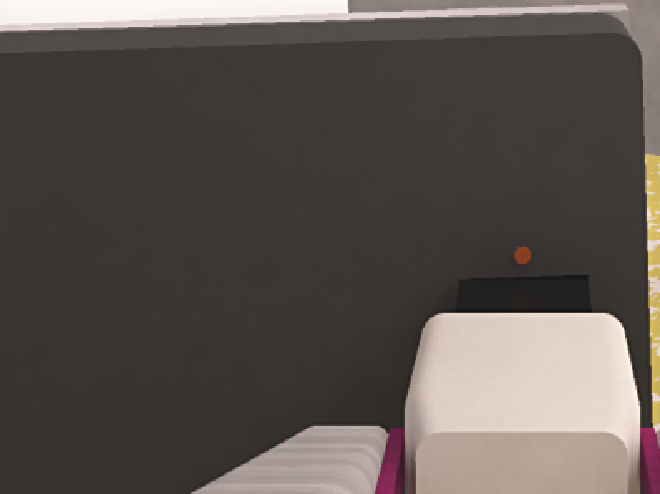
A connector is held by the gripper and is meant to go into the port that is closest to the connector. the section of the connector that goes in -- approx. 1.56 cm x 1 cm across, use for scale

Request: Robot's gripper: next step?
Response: It's lined up and straight, so push it straight in.
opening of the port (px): (524, 318)
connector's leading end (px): (523, 318)
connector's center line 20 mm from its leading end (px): (522, 407)
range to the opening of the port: 13.1 cm
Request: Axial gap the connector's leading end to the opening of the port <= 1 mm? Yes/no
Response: yes
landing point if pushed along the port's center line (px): (523, 317)
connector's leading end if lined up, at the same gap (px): (524, 319)
